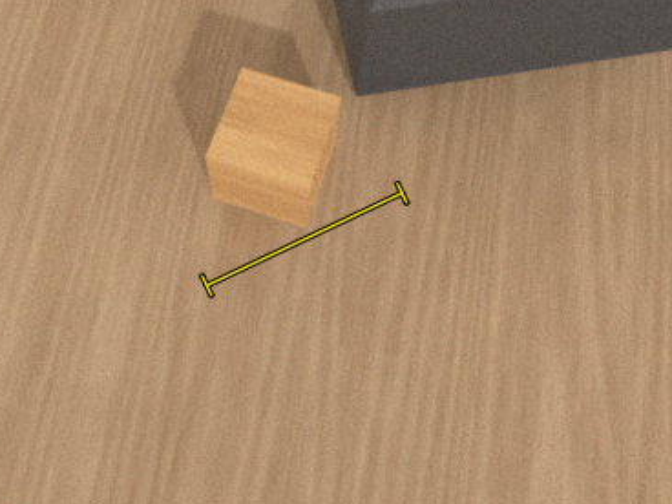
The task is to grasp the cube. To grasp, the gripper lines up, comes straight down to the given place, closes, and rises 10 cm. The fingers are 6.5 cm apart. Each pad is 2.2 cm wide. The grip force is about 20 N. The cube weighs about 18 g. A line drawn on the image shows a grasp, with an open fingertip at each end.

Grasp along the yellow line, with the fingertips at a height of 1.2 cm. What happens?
It slips out as the fingers close.
